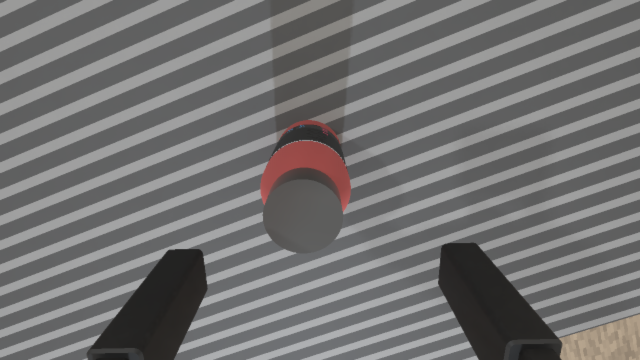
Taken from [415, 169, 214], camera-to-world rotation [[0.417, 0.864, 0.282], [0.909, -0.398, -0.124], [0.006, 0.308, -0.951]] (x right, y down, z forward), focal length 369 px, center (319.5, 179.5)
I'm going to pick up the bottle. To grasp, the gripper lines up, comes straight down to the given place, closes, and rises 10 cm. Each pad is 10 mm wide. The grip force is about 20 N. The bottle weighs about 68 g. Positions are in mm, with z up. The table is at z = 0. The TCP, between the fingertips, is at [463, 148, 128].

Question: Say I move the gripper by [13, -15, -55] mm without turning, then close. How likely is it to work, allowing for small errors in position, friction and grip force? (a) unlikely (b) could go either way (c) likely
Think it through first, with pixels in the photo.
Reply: Open fingertips: [226, 237] and [373, 233]
Their height above the table: 73 mm
Way in: clear.
The fingers overlap it by 23 mm from their tips.
They meet a corner or a slope.
That's too steep for friction to hold.
Answer: a
